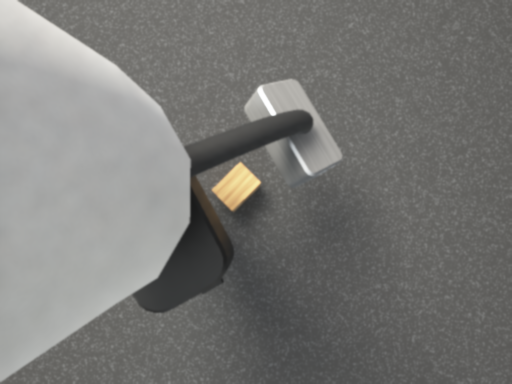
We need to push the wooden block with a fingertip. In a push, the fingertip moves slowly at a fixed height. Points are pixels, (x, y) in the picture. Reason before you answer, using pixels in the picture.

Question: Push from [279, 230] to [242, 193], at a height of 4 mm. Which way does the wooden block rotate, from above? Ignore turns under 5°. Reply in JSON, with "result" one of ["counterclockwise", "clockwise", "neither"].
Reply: Center of mass: [237, 187]
The line of the push goes through the center of mass.
That leaves almost no lever to turn it.
Answer: {"result": "neither"}
